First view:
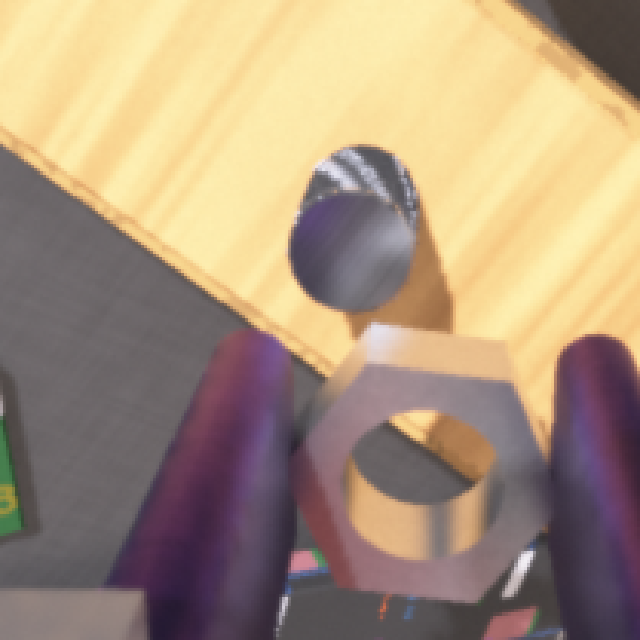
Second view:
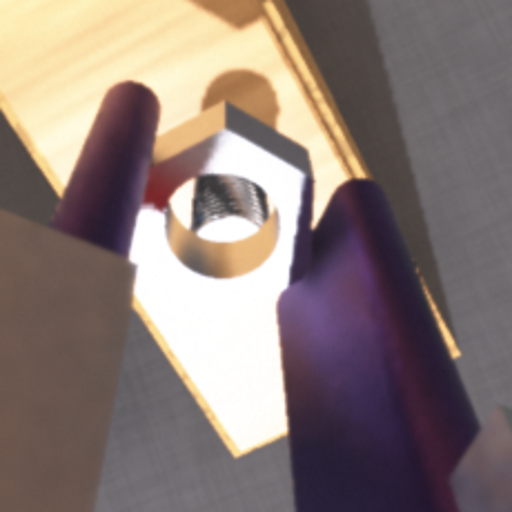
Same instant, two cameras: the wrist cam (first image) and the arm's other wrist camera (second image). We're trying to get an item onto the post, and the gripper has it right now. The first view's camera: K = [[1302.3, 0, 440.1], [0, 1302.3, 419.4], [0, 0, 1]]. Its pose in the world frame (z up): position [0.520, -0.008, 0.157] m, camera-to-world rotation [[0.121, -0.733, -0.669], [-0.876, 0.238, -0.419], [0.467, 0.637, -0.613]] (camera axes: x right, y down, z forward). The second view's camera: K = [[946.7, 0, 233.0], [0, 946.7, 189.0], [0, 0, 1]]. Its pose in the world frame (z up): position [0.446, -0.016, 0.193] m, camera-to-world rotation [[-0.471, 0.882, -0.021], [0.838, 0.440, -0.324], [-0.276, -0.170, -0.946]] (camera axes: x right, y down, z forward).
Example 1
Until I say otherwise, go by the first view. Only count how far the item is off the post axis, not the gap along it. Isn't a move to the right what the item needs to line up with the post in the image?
No
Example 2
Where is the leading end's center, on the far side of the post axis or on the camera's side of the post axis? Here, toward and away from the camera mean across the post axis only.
far side
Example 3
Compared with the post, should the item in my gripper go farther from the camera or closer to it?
It should go closer to the camera.
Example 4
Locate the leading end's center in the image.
(423, 437)
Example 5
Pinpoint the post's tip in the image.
(351, 253)
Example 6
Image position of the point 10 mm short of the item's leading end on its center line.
(423, 486)
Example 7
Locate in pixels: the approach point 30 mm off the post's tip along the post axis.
(326, 365)
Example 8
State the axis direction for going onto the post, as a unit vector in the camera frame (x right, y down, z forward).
[-0.01, -0.37, 0.93]
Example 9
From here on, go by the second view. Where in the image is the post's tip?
(230, 256)
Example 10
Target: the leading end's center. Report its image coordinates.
(223, 191)
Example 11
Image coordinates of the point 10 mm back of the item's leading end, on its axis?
(222, 226)
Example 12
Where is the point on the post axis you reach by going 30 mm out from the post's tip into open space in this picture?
(232, 382)
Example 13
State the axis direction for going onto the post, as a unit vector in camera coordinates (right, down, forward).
[-0.01, -0.37, 0.93]
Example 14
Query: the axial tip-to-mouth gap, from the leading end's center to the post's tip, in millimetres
12.1
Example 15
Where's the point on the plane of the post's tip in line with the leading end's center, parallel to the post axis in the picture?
(223, 155)
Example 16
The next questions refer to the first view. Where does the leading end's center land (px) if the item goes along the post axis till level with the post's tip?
(423, 387)
